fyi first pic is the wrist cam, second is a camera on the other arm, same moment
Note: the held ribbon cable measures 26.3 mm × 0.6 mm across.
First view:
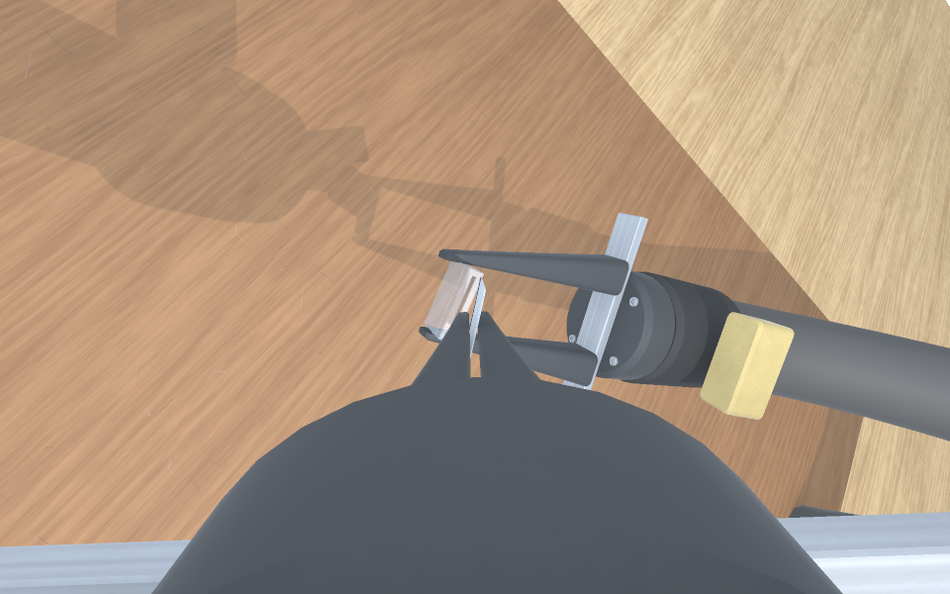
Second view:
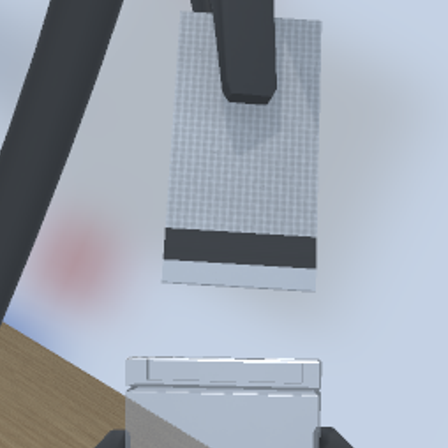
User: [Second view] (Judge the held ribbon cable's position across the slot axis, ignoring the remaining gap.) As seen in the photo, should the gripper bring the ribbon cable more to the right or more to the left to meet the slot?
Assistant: It should bring it more to the left.
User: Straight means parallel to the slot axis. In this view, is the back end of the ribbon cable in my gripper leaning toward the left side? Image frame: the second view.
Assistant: No
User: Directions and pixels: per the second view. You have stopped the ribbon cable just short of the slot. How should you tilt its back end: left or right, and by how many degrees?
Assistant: Left, 2°
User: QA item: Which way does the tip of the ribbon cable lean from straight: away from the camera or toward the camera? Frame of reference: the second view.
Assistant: The tip leans 21° toward the camera.
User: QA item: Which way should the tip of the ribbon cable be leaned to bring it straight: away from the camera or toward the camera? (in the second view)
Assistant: The tip should be leaned 21° away from the camera.
